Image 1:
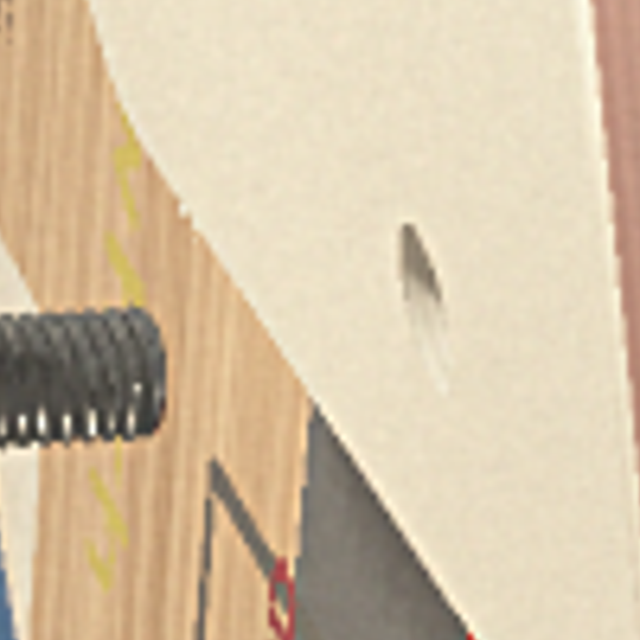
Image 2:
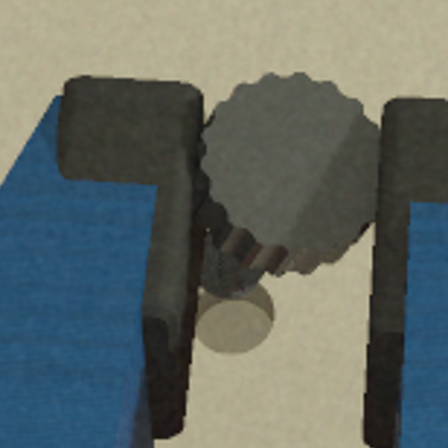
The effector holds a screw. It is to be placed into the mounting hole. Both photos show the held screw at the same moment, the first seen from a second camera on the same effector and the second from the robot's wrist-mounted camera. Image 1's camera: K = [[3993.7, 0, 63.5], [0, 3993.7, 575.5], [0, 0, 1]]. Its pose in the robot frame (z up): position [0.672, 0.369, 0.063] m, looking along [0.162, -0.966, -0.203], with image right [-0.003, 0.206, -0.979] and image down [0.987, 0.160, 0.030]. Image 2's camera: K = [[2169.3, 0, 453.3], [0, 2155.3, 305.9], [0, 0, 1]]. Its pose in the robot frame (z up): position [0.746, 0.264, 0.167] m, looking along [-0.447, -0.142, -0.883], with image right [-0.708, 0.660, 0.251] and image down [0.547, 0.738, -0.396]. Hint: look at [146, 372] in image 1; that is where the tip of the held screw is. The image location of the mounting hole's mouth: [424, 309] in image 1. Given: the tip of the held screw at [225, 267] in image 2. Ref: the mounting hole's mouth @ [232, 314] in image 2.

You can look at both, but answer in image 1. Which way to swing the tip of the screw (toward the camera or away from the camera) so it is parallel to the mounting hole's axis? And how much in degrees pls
Toward, 11°
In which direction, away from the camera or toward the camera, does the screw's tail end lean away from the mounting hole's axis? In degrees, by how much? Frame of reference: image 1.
Toward, 11°
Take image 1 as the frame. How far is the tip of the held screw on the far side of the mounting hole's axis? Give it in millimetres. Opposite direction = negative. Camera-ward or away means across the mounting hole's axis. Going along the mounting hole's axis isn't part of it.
0.1
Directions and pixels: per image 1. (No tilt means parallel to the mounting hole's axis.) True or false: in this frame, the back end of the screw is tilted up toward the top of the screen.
True
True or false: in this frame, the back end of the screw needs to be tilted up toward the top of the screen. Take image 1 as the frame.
False
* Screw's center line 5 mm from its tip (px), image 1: [14, 381]
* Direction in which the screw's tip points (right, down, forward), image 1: [0.95, -0.08, 0.31]
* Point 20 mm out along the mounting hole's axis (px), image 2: [220, 220]
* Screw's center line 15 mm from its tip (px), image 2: [274, 194]
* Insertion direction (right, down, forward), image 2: [-0.06, 0.31, 0.95]
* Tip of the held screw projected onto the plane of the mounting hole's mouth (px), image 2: [231, 313]
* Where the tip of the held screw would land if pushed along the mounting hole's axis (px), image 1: [424, 309]
